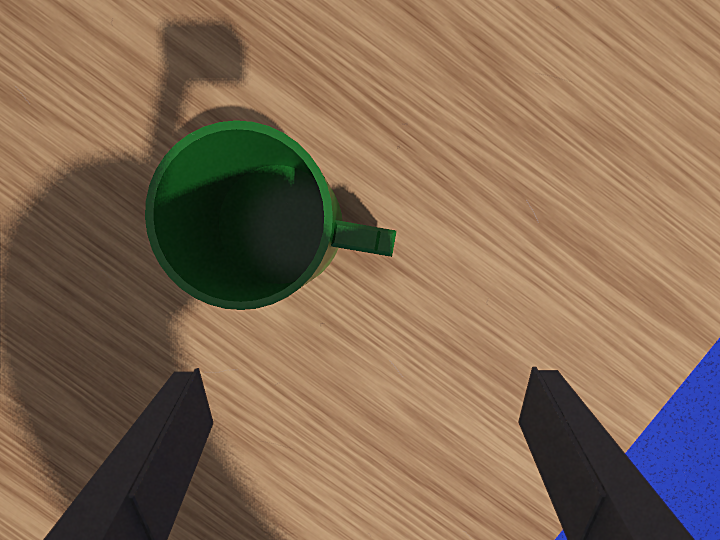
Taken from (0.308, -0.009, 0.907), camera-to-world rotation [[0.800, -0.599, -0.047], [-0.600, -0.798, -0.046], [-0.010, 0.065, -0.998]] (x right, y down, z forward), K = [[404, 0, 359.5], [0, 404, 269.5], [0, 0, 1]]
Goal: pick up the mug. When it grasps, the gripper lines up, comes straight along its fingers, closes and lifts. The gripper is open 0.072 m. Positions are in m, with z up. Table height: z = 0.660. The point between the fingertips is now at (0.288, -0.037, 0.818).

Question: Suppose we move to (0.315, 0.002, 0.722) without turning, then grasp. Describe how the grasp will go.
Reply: It's held firmly, and lifts cleanly.

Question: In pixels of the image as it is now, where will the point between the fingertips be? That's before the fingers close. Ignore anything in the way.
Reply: (361, 215)
